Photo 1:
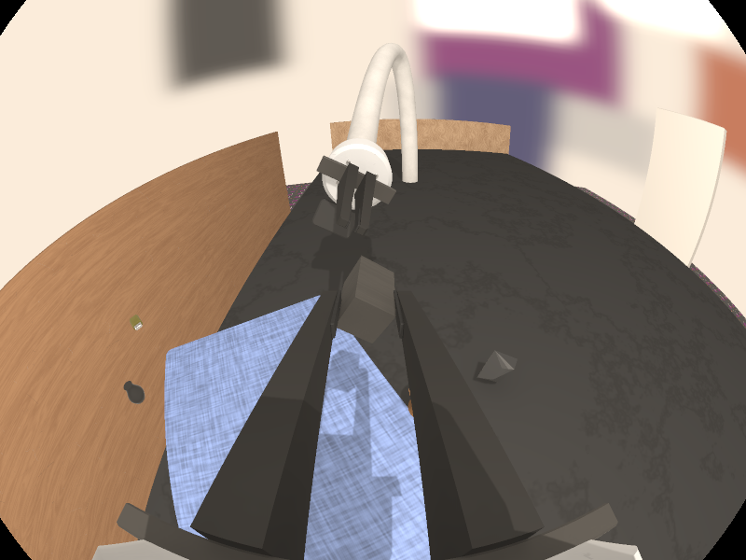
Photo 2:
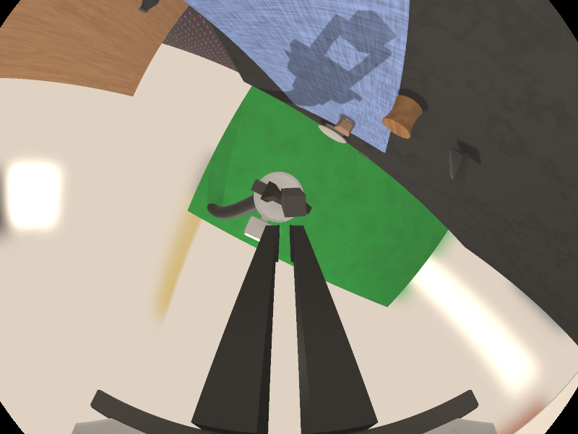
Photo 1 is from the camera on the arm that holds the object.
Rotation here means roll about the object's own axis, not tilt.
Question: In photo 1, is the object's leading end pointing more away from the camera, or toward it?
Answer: away
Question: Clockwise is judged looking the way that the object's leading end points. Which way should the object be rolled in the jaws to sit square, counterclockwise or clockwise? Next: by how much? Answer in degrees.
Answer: counterclockwise, 29.7°
